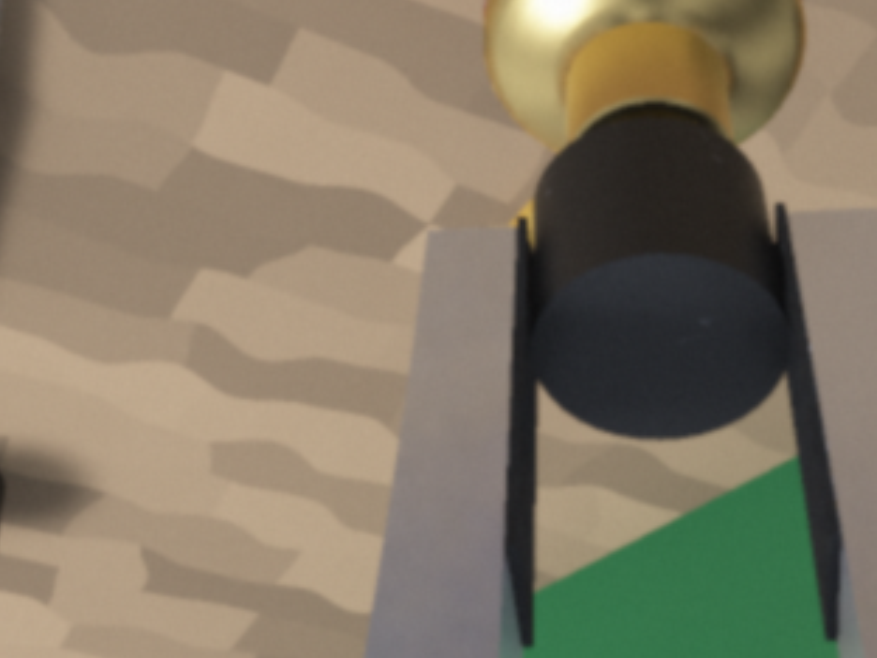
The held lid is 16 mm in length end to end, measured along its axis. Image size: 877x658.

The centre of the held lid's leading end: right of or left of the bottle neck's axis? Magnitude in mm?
1 mm left
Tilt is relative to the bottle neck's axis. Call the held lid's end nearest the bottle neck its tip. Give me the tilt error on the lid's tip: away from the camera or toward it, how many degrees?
Away from the camera, 1.8°
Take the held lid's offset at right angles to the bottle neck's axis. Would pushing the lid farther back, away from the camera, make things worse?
No
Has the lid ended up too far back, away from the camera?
No
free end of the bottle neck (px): (651, 165)
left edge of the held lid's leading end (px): (532, 215)
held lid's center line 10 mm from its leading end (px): (655, 293)
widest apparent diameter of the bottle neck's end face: 169 px
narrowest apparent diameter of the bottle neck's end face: 128 px
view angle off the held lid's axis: 39.9°
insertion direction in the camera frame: [0.06, -0.58, 0.81]
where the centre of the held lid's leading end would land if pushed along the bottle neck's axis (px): (644, 151)
